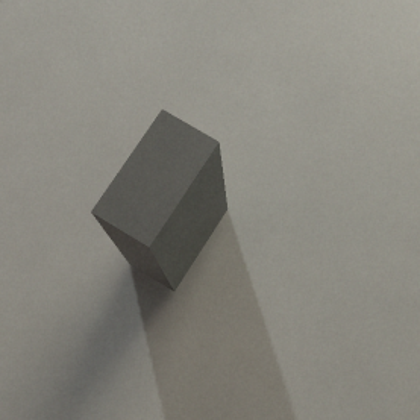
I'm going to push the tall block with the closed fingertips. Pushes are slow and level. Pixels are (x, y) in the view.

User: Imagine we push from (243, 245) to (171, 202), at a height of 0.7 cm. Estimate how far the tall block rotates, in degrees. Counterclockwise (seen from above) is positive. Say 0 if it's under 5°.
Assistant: 61
